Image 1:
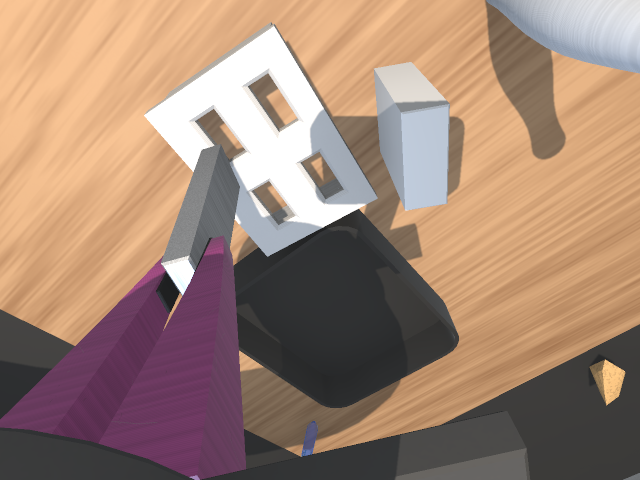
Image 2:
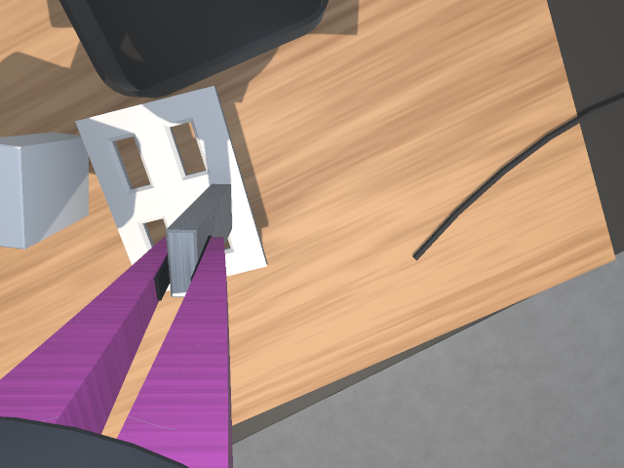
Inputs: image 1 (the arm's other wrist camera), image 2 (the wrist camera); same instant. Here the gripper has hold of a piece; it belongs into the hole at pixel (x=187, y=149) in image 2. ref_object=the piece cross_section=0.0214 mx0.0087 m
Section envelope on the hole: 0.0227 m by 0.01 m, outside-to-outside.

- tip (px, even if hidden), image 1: x=221, y=167
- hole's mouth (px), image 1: x=273, y=205
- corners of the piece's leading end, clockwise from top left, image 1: x=204, y=150, x=220, y=145, x=237, y=184, x=222, y=189
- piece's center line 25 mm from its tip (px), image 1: x=214, y=196
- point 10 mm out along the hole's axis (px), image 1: x=273, y=217
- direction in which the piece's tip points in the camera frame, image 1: [-0.07, -0.59, 0.81]
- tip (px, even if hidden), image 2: x=222, y=206
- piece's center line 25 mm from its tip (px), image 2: x=213, y=219
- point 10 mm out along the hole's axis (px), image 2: x=181, y=151
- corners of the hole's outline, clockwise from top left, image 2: x=168, y=127, x=189, y=121, x=205, y=171, x=184, y=176
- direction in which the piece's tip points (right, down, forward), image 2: [-0.05, -0.29, 0.96]
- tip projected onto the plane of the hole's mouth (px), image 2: x=222, y=205
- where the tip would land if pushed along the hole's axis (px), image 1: x=221, y=166
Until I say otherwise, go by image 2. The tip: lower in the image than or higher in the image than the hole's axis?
lower
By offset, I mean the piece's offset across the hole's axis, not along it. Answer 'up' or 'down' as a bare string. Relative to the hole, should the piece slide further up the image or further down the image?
up
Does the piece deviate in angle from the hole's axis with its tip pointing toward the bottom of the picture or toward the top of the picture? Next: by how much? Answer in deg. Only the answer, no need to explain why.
0.0°
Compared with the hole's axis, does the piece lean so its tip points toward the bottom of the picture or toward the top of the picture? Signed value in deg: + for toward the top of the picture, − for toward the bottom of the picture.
0.0
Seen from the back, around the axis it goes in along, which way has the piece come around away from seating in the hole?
Clockwise
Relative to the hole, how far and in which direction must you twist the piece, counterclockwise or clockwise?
Twist it 15.0° counterclockwise.
